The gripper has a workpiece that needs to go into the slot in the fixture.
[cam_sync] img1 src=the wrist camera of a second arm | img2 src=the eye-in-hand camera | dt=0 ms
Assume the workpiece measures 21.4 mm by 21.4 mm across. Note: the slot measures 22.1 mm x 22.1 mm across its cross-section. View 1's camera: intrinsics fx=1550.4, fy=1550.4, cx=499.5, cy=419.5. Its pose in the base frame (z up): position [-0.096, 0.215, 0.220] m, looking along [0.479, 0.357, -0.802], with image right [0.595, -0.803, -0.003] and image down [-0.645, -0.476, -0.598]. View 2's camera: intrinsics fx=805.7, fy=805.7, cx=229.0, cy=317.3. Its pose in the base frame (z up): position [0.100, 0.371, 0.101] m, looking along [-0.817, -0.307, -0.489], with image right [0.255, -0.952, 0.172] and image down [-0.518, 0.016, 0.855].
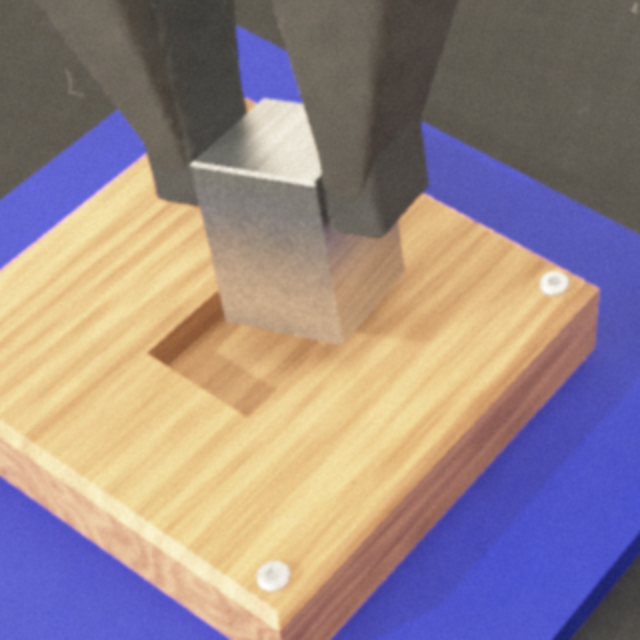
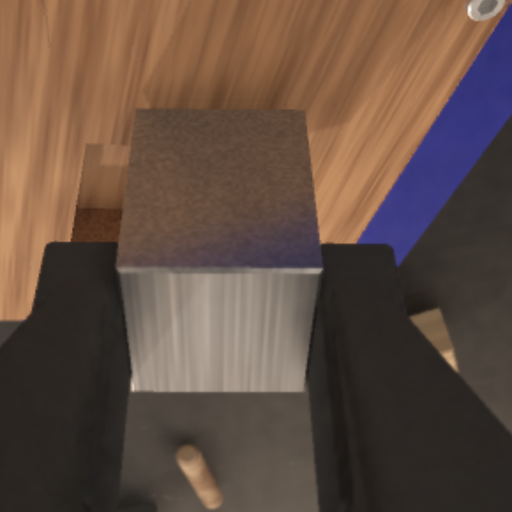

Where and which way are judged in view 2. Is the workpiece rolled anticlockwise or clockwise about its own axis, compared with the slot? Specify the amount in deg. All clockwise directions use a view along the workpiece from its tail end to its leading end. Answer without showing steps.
anticlockwise, 13 deg
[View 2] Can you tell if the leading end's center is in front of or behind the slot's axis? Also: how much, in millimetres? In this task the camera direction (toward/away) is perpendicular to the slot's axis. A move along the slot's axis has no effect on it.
in front, 8.6 mm
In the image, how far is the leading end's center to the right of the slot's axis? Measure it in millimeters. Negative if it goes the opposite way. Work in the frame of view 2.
10.0
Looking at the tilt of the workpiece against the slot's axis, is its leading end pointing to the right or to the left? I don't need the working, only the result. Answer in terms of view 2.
right
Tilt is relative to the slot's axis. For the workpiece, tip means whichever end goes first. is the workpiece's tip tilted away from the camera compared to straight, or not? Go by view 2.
yes
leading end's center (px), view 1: (317, 298)
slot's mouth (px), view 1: (243, 341)
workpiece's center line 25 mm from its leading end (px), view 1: (292, 162)
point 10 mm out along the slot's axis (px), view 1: (234, 301)
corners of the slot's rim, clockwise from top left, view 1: (146, 353), (238, 271), (339, 330), (248, 418)
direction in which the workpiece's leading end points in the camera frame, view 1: [0.08, 0.78, 0.63]
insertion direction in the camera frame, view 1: [0.00, 0.60, 0.80]
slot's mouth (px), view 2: (152, 198)
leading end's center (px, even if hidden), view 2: (220, 174)
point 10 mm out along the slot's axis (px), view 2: (161, 253)
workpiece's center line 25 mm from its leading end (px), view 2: (219, 310)
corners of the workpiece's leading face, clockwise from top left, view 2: (139, 109), (301, 110), (290, 230), (149, 230)
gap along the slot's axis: 4.8 mm
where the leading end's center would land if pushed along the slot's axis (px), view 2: (214, 148)
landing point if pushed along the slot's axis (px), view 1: (320, 317)
